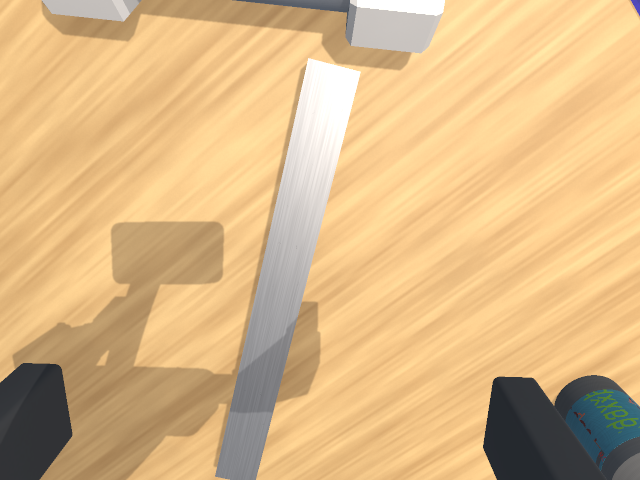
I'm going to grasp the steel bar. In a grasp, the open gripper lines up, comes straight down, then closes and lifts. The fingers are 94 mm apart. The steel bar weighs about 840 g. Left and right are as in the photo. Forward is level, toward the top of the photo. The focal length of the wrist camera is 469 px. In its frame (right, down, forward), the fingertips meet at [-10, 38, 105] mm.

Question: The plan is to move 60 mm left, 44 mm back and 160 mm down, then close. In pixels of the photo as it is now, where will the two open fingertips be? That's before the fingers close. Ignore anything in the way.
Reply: [123, 292] and [285, 296]

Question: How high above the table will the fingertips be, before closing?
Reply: 10 mm

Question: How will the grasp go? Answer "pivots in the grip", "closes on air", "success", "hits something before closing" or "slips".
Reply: hits something before closing

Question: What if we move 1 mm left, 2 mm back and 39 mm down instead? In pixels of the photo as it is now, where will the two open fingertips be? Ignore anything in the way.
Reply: [133, 326] and [441, 335]

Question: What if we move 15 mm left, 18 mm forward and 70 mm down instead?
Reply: [122, 235] and [385, 242]

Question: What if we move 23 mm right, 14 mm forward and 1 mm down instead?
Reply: [165, 346] and [600, 358]
